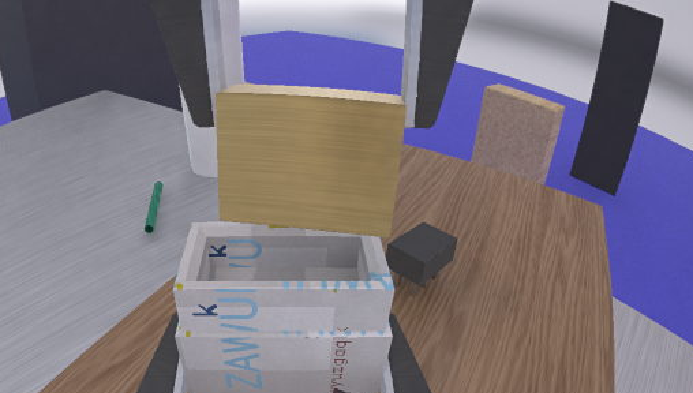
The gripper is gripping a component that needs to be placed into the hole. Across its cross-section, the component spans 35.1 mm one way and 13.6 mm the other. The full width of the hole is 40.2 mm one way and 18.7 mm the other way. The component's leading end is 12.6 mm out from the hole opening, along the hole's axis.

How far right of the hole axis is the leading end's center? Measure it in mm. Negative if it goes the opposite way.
5.2
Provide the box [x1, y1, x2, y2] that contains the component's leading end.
[219, 198, 389, 238]
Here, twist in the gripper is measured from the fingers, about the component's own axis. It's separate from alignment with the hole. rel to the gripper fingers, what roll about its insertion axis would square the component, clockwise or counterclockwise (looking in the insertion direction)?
counterclockwise
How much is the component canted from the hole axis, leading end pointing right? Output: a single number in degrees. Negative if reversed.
-1
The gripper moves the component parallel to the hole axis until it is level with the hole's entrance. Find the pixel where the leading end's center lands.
(305, 262)
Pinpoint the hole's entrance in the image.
(283, 250)
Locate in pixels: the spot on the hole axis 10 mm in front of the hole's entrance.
(283, 215)
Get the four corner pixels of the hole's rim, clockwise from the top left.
(205, 230), (361, 230), (372, 275), (194, 275)
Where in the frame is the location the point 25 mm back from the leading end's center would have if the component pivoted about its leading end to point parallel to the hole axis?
(310, 104)
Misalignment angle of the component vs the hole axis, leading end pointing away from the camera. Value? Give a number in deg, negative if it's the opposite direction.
-8
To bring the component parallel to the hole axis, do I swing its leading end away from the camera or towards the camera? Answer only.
Away
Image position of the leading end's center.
(307, 216)
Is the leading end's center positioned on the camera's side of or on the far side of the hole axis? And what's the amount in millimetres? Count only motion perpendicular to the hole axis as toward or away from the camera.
Camera's side, 4.4 mm
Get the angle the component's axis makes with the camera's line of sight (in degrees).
67°
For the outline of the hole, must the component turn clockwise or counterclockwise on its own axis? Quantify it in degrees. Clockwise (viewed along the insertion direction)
Counterclockwise, 10°
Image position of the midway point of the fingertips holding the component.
(313, 120)
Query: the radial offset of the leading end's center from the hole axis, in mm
6.8 mm
